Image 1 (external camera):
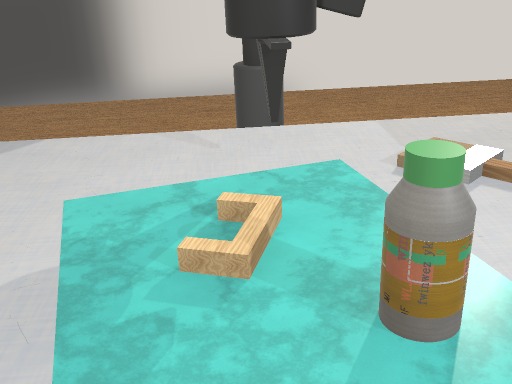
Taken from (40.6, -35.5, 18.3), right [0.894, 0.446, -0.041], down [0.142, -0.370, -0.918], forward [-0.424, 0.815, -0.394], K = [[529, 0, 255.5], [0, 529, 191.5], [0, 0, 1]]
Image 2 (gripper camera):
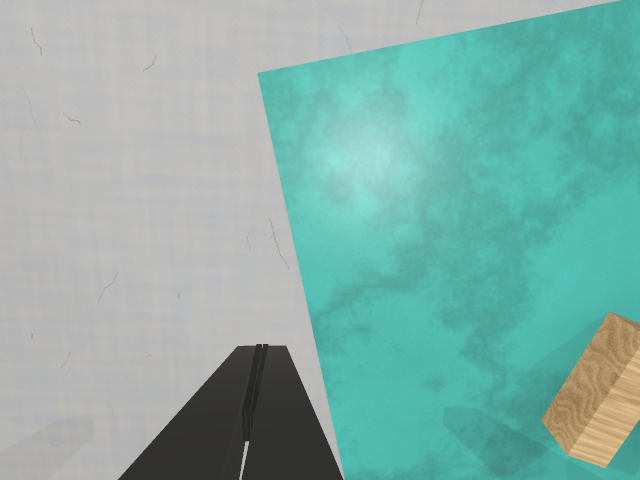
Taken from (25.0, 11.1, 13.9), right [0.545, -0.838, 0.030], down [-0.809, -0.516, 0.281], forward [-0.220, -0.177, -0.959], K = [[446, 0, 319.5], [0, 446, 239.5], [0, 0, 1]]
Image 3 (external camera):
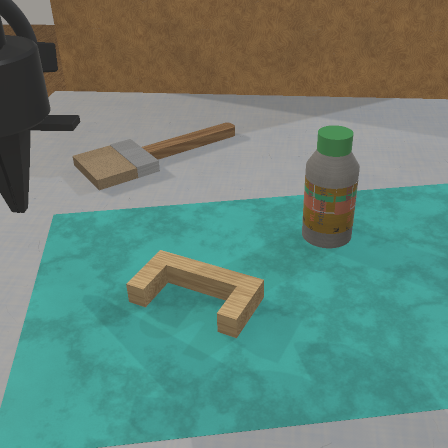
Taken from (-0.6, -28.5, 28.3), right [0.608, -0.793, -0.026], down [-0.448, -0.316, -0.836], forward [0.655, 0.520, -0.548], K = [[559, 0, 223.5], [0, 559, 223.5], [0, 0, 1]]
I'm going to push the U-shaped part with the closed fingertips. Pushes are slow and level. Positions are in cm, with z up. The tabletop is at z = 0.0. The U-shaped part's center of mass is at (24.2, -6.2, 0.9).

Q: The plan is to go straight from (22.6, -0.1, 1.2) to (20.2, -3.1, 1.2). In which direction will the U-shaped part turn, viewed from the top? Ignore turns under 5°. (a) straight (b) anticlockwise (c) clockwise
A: b
